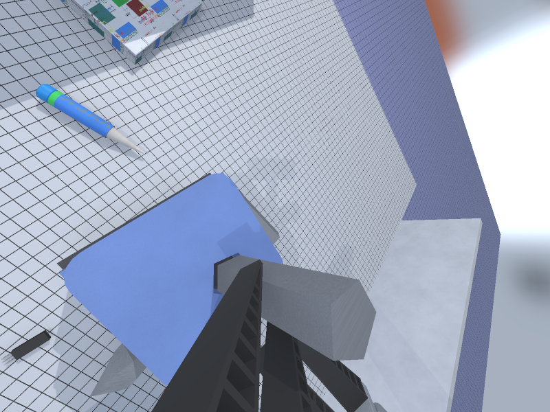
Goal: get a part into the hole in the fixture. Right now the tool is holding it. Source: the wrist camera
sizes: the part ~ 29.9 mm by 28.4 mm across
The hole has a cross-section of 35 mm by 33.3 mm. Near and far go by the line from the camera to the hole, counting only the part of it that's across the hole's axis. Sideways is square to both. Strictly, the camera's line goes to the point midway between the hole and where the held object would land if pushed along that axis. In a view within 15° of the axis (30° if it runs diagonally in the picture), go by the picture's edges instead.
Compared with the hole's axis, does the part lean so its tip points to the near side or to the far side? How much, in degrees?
Near side, 0.2 degrees
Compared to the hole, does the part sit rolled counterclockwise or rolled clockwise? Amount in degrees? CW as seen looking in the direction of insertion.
0.0 degrees
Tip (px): (233, 275)
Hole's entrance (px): (231, 275)
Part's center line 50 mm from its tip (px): (270, 290)
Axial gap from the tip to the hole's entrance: 6 mm
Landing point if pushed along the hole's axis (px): (230, 274)
